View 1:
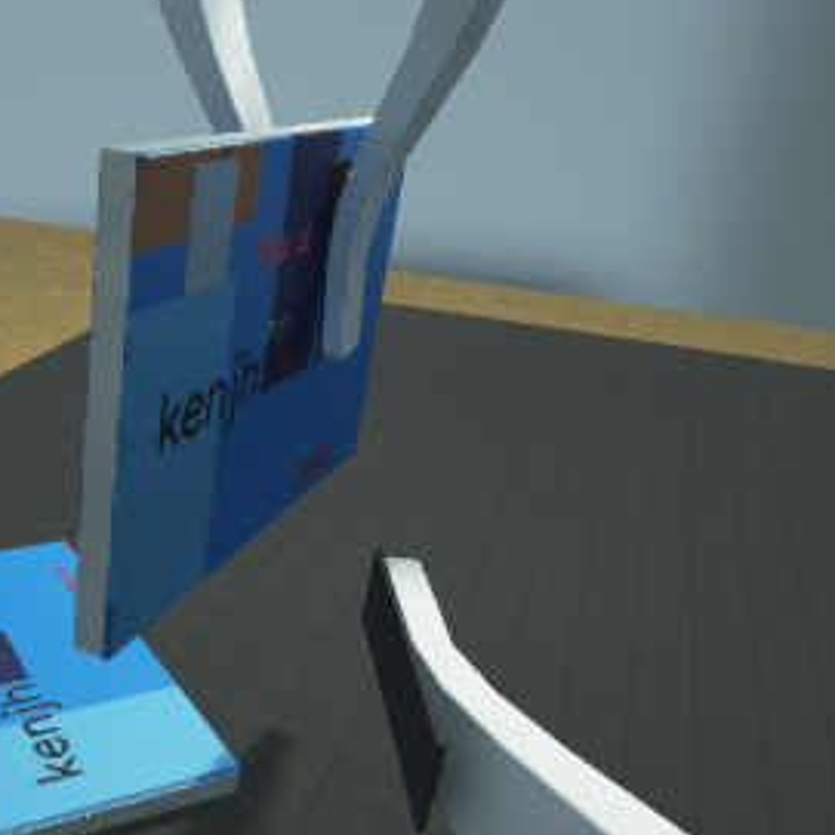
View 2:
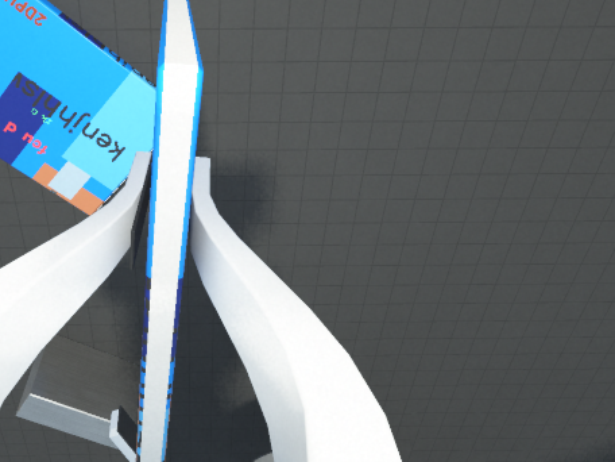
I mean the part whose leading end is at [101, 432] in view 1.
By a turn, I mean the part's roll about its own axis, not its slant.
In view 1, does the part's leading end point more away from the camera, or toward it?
toward

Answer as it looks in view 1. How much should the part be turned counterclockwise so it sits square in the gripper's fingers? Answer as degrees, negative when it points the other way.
+5

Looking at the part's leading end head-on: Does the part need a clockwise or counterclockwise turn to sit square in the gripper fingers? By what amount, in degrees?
counterclockwise, 5 deg
